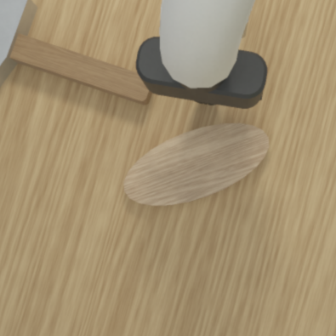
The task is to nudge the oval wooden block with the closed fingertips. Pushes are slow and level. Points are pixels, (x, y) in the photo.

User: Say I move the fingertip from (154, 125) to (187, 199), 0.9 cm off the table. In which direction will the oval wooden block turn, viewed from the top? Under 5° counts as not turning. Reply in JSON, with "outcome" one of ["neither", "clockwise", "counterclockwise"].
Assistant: {"outcome": "counterclockwise"}
